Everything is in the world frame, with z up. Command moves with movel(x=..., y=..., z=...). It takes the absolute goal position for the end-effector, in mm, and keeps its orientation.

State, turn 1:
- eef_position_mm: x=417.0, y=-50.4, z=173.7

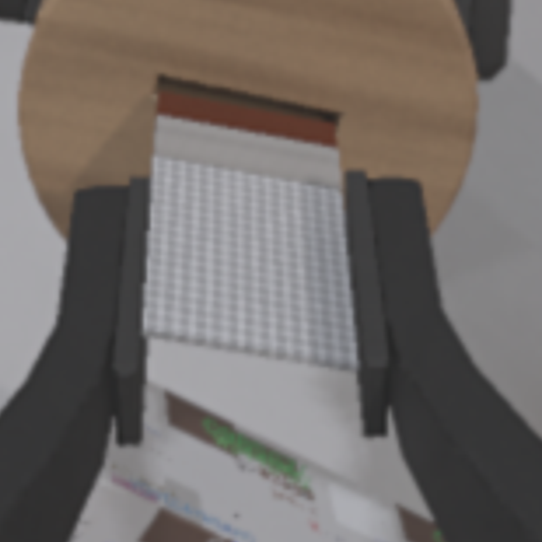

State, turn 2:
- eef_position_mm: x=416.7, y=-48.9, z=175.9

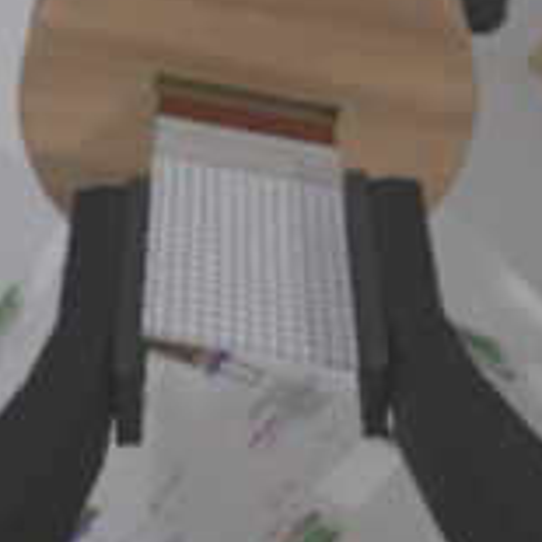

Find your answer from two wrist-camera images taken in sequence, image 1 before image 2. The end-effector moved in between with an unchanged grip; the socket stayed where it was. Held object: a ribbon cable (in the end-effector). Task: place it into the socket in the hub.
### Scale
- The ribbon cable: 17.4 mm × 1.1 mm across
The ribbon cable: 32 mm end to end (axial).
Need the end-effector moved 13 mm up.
movel(x=416.7, y=-48.9, z=188.9)
